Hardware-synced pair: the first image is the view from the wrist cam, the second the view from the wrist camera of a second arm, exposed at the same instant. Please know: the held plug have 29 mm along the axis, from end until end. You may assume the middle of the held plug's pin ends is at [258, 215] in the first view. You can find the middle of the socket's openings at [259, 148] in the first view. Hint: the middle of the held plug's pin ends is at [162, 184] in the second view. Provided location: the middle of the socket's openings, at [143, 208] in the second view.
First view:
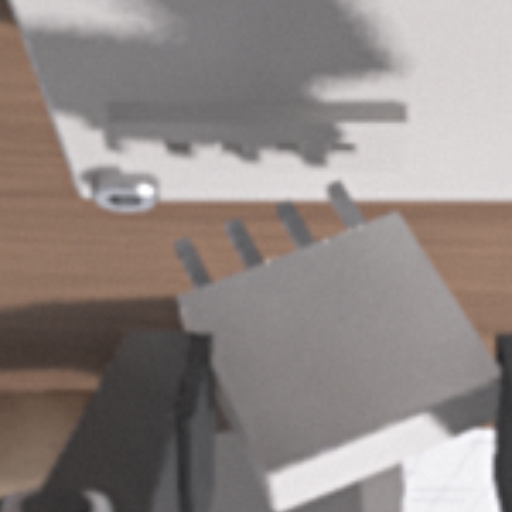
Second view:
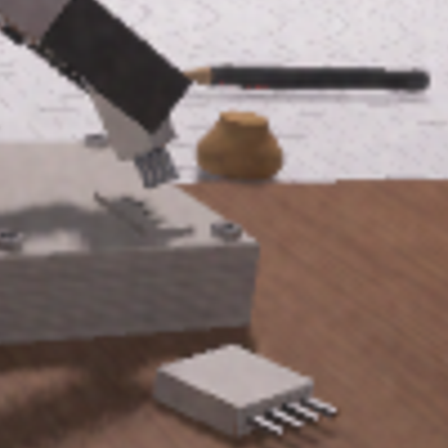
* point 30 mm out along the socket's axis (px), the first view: [253, 468]
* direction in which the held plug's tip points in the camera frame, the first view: [-0.39, -0.58, 0.71]
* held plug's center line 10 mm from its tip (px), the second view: [143, 141]
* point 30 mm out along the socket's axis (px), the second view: [158, 71]
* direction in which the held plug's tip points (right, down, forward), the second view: [0.40, 0.92, -0.01]
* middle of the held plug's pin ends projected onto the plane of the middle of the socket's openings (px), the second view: [160, 207]
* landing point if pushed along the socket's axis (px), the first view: [259, 165]
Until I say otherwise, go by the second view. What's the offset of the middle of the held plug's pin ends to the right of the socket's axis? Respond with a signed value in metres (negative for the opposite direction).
0.0035
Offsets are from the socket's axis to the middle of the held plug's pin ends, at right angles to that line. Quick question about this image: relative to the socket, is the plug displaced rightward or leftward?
It's displaced rightward.
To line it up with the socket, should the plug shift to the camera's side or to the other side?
the camera's side
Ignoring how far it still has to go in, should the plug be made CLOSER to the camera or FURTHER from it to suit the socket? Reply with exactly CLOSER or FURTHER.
CLOSER
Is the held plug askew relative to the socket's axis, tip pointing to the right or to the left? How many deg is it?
right, 30 degrees
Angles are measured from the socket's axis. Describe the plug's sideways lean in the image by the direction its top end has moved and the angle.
Left, 30°
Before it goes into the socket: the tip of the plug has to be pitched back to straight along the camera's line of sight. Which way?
Away from the lens
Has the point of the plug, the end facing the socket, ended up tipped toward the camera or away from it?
Toward the camera
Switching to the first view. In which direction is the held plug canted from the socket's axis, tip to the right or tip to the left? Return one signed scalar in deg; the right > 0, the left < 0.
-23
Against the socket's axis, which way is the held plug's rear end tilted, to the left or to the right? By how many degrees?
right, 23 degrees
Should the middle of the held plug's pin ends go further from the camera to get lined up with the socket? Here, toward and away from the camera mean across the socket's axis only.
no
